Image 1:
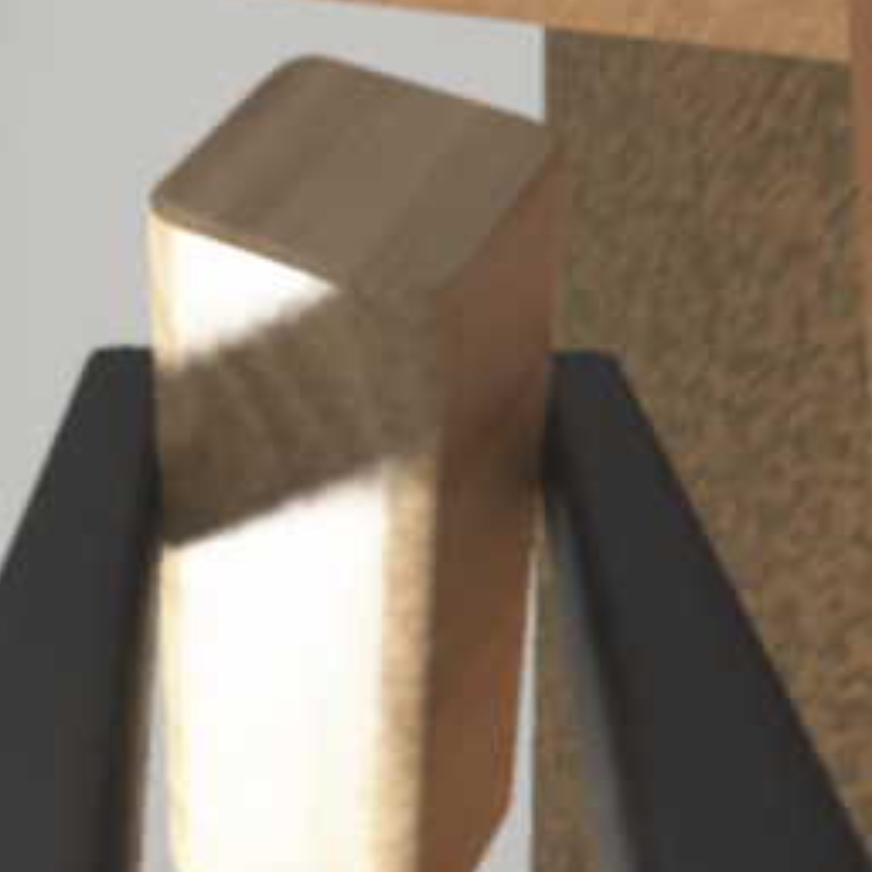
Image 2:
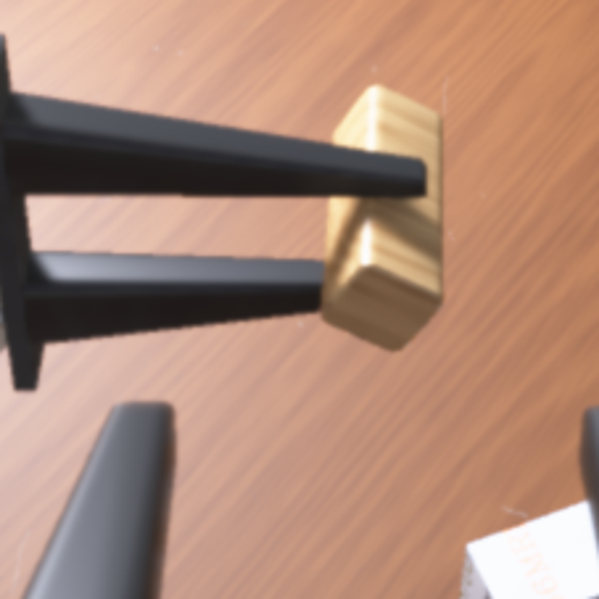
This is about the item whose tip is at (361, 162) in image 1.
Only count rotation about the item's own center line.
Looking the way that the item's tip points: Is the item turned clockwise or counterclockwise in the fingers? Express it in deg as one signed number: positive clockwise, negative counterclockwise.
-29

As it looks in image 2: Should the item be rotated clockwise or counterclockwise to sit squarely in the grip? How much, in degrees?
Counterclockwise, 29 degrees

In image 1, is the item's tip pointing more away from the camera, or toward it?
Toward
